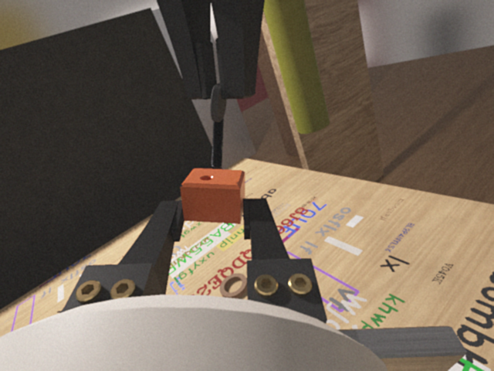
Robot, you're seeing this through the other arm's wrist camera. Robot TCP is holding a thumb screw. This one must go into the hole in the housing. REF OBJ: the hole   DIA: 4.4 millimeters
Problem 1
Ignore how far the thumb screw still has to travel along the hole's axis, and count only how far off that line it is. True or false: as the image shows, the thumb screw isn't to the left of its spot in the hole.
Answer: True

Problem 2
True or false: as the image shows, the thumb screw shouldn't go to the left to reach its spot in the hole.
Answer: False

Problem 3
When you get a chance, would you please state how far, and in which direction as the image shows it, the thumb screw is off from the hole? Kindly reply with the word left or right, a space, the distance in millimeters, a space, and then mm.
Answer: right 4.1 mm

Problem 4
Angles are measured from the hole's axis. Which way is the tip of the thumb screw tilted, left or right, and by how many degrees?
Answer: Left, 4 degrees

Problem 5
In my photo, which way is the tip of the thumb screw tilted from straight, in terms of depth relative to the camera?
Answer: Away from the camera

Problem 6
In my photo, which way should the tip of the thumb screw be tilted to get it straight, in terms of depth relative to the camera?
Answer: Toward the camera
